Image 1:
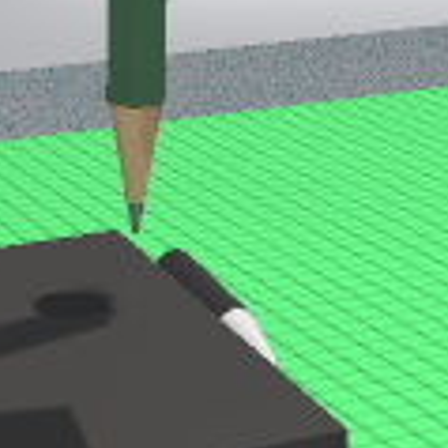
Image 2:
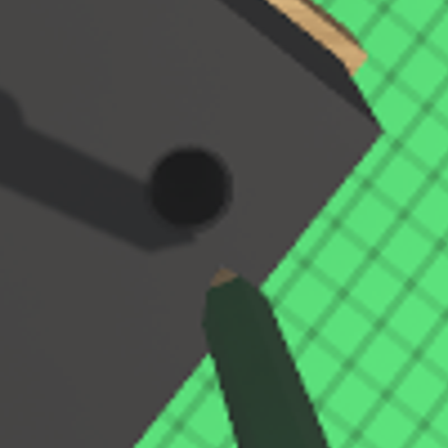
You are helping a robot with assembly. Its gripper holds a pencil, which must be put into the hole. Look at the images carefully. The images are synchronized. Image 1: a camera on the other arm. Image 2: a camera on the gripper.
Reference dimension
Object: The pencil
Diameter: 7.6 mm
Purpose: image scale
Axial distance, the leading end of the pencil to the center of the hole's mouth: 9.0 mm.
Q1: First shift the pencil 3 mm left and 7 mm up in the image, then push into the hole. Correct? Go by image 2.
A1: No. Tilt the pencil's tail end 3° left, pivoting on its leading end. Then make that move, and guide it straight in.

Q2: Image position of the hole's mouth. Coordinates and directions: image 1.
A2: (71, 300)

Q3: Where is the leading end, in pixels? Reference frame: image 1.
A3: (135, 233)

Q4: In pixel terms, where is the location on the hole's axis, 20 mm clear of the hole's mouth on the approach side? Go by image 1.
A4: (65, 146)

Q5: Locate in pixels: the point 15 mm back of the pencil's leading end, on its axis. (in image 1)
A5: (135, 114)

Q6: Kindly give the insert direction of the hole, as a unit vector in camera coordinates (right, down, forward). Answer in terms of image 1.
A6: [-0.06, 0.88, 0.48]

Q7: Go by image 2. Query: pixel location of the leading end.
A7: (220, 268)

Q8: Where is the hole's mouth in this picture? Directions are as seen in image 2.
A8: (188, 189)

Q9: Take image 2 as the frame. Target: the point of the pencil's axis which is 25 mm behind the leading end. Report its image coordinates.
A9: (242, 333)

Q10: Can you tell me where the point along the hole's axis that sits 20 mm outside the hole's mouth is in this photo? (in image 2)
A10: (192, 231)

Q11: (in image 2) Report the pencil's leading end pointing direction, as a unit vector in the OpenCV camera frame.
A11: [-0.17, 0.01, 0.99]

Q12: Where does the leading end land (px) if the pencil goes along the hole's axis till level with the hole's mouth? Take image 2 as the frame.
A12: (217, 248)

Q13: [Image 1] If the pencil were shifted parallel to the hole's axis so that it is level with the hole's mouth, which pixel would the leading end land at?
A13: (136, 301)

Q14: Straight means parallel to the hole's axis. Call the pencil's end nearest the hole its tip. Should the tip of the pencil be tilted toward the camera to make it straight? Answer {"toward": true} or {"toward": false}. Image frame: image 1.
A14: {"toward": false}
